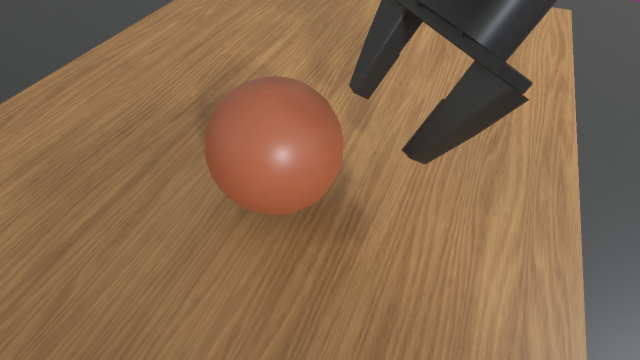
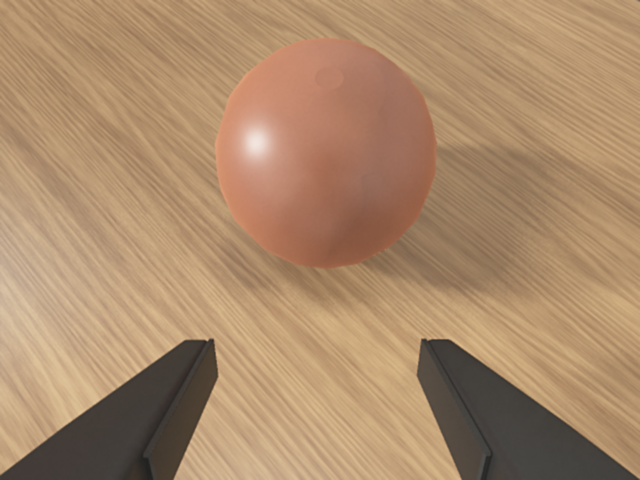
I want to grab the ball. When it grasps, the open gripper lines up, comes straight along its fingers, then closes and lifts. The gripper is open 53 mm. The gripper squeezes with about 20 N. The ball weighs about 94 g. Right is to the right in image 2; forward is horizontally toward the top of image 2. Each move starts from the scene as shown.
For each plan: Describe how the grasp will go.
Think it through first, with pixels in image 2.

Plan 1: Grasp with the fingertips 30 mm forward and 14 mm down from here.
Open fingertips: (240, 258) and (395, 258)
Their height above the table: 19 mm
Way in: clear.
The fingers overlap it by 18 mm from their tips.
They meet a corner or a slope.
That's too steep for friction to hold.
Answer: It slips out as the fingers close.

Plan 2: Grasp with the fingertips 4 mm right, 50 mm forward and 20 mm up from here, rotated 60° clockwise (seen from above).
Open fingertips: (286, 76) and (396, 236)
Their height above the table: 54 mm
Way in: a finger hits the ball at (249, 76).
Answer: A finger hits the ball on the way in.
